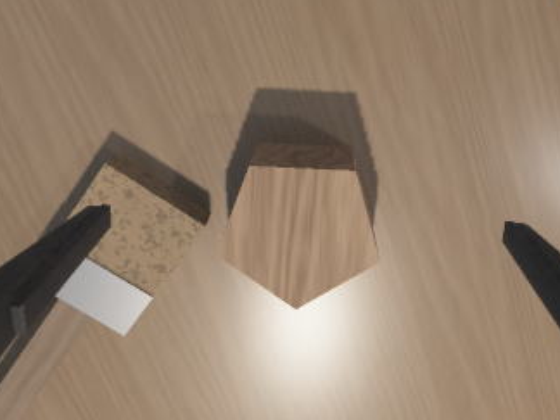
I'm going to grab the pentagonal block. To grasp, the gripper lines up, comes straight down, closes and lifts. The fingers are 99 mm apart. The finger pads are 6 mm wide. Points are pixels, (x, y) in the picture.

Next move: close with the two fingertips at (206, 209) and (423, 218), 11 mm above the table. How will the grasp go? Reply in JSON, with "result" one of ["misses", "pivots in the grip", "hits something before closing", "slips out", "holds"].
{"result": "holds"}
